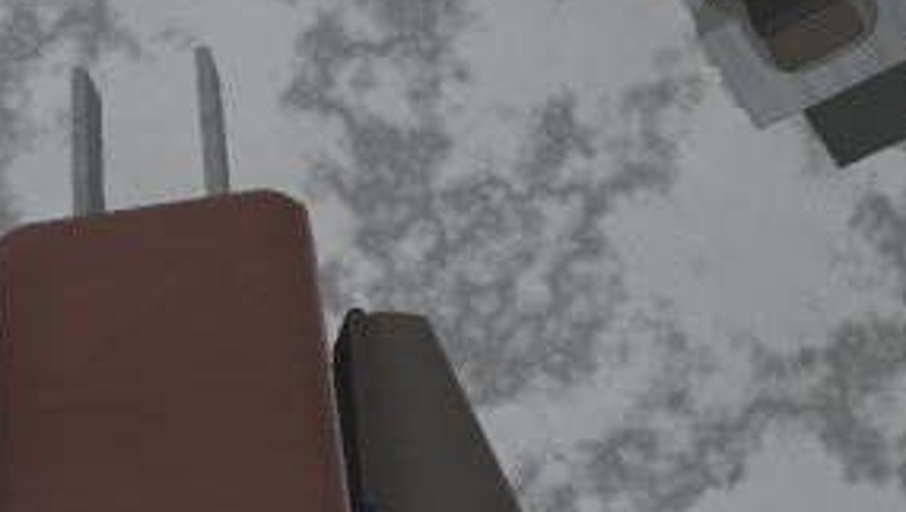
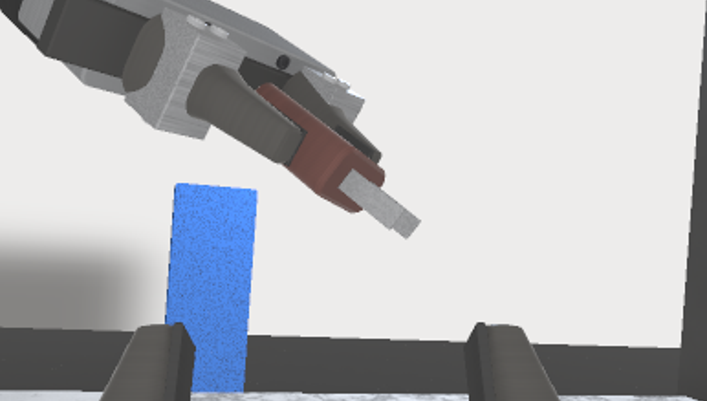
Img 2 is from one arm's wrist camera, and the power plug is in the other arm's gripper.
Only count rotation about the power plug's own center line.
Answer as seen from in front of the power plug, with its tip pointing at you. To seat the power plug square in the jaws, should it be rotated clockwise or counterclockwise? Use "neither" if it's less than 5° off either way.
counterclockwise

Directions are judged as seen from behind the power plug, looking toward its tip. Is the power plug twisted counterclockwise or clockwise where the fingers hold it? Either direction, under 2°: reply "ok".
counterclockwise

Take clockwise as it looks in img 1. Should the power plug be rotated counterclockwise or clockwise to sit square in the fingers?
clockwise
